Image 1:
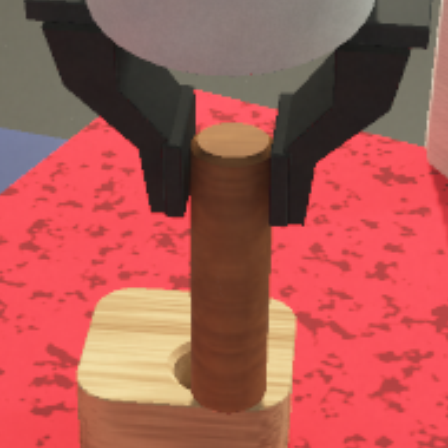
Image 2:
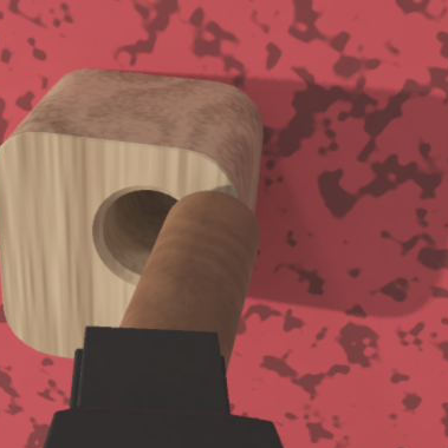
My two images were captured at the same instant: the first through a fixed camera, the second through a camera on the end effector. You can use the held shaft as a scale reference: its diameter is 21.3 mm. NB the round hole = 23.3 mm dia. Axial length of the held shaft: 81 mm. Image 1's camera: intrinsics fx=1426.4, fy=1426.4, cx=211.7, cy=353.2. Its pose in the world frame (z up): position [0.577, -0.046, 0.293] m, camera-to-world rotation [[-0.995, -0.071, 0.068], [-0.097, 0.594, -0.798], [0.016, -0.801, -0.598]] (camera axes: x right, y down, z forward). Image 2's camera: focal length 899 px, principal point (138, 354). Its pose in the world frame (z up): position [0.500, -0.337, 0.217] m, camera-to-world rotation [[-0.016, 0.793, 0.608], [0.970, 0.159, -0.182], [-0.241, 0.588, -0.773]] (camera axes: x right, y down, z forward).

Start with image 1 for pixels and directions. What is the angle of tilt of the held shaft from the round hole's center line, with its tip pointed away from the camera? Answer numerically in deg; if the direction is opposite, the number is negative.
1
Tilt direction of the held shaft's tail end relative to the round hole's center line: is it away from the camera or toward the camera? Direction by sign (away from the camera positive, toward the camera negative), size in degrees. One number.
-1
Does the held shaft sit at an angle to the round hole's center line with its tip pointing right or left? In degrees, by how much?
0°
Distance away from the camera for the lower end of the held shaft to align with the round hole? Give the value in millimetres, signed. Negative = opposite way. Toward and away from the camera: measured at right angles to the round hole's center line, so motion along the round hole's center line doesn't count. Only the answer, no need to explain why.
15.3
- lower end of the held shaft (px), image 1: (228, 393)
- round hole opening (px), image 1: (213, 365)
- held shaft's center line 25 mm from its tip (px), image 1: (229, 321)
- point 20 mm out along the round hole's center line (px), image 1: (214, 308)
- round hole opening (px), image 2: (148, 239)
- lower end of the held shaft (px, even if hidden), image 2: (213, 230)
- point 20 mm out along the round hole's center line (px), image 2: (127, 285)
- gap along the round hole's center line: 1.8 mm
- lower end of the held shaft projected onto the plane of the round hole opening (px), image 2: (214, 226)
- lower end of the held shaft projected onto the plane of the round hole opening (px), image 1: (227, 398)
